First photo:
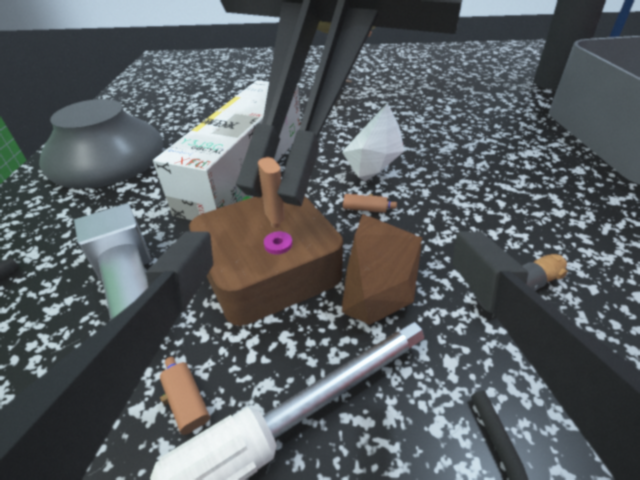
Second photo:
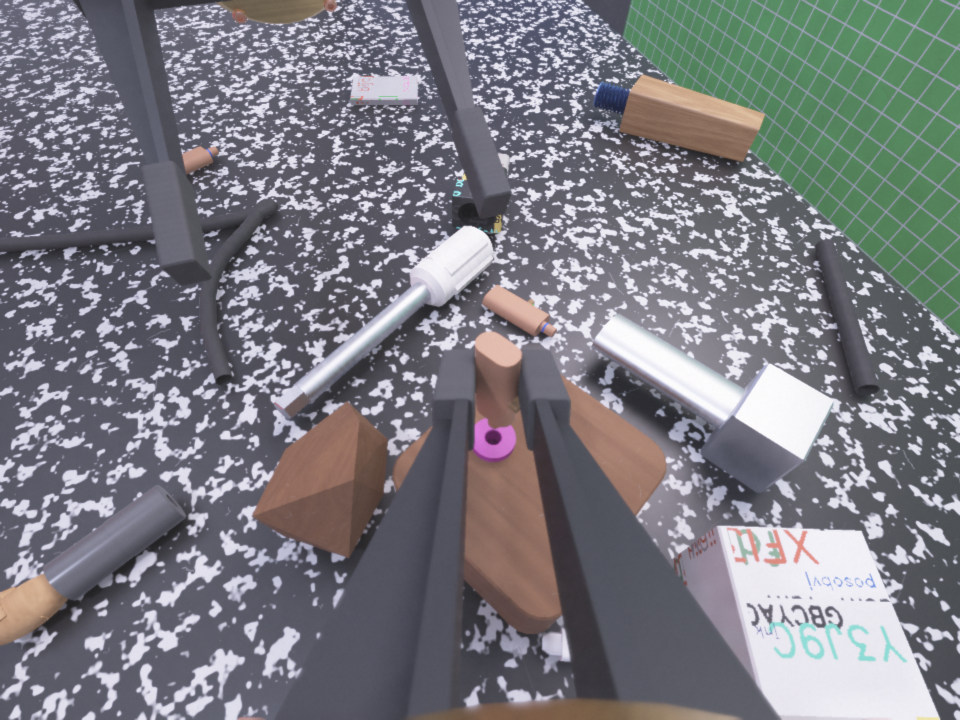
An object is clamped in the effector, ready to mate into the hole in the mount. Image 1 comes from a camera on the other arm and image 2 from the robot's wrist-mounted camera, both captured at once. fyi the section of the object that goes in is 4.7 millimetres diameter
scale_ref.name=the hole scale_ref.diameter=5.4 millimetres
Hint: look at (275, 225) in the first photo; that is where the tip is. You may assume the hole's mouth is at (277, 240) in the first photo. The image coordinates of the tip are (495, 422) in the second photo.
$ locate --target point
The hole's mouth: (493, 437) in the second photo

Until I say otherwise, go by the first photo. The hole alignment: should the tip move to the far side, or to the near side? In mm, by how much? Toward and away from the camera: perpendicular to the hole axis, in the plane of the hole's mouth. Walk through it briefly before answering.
The first photo: tip at (275, 225), hole at (277, 240)
The second photo: tip at (495, 422), hole at (493, 437)
Let g be the gap along the axis, d the offset away from the first photo's camera, and s the offset to the right in the first photo
s ≈ 0.1 mm
In the first photo it looks 7.9 mm out along the axis: 0.75 g + 0.66 d = 7.9
In the second photo it looks 4.5 mm out along the axis: 0.45 g - 0.72 d - 0.52 s = 4.5
Solving: g = 10.4 mm, d = 0.2 mm
=> Near side, 0.2 mm
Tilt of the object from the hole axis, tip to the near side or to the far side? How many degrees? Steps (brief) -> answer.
Tip at (275, 225)
30 mm back along its center line: (270, 176)
If it were straight, that would be at (269, 174)
The difference has a component of 1.8 px to the near side
At about 1.18 px/mm, that's 1.8 / 1.18 = 1.5 mm
Its rear end leans asin(1.5 / 30) = 3° that way, so its tip points to the far side
=> Far side, 3°
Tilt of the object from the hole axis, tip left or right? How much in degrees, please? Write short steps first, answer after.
Tip at (275, 225)
30 mm back along its center line: (270, 176)
If it were straight, that would be at (269, 174)
The difference has a component of 1.0 px right
At about 2.21 px/mm, that's 1.0 / 2.21 = 0.5 mm
Its rear end leans asin(0.5 / 30) = 1° that way, so its tip points left
=> Left, 1°
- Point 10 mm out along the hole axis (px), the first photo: (275, 225)
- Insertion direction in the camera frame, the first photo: [0.03, 0.75, 0.67]
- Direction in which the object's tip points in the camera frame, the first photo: [0.01, 0.71, 0.70]
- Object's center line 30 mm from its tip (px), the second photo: (497, 363)
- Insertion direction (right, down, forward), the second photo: [-0.03, 0.58, 0.81]
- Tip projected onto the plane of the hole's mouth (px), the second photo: (493, 437)
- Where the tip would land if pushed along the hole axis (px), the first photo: (277, 240)
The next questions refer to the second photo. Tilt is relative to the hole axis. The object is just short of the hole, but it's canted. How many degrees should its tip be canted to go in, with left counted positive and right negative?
+2°
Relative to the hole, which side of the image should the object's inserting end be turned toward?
Left
